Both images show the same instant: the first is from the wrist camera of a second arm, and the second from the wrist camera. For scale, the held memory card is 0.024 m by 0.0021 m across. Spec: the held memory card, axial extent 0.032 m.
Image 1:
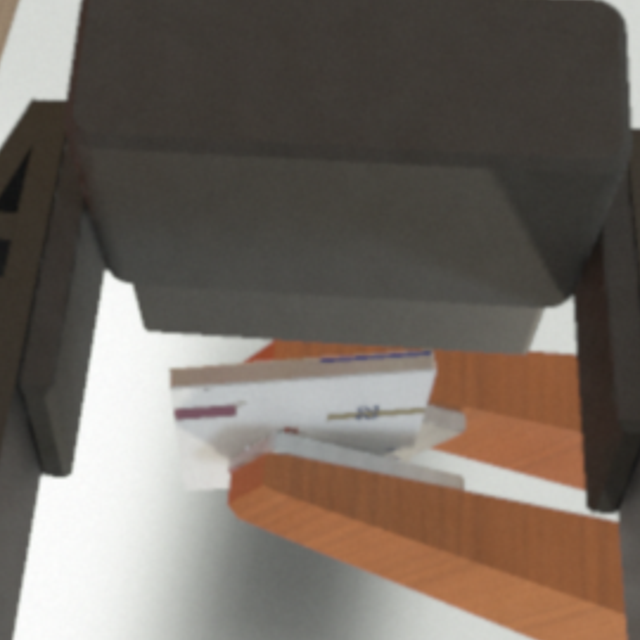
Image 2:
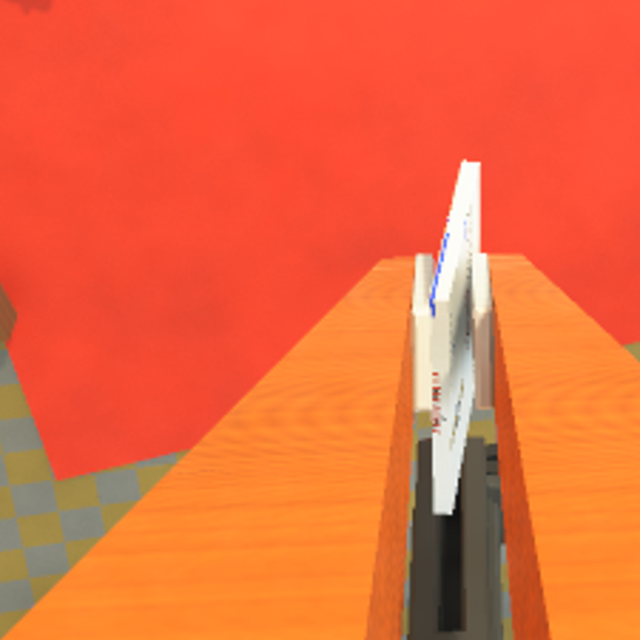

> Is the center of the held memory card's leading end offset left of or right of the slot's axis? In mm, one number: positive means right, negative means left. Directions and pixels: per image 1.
-2.8
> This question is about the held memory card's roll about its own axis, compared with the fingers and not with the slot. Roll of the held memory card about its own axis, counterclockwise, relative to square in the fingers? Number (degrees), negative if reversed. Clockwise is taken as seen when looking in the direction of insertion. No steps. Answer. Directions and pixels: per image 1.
-9
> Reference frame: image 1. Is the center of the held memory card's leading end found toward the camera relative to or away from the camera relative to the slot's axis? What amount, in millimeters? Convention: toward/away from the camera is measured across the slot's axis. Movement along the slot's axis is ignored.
toward, 1.5 mm
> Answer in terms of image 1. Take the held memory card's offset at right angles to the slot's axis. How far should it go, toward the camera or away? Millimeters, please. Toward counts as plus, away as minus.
-1.5 mm
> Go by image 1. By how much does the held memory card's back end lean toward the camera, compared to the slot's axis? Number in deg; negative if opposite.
2
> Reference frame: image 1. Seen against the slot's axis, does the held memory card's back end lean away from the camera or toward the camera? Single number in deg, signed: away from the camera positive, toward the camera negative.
-2
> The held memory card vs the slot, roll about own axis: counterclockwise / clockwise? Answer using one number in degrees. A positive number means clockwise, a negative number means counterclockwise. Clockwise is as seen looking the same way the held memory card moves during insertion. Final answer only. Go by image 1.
8
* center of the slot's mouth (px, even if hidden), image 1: (336,291)
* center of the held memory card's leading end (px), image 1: (302,368)
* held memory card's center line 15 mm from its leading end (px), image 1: (298,422)
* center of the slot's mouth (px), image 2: (450,535)
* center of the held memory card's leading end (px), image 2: (458,432)
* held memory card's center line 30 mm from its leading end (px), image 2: (455,238)
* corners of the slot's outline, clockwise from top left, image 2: (440,455), (461,454), (461,627), (438,628)
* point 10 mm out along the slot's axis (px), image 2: (447,480)
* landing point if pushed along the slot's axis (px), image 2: (463,515)
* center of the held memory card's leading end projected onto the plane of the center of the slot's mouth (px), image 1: (301,307)
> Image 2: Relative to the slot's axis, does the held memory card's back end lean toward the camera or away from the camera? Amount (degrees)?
away, 1 degree
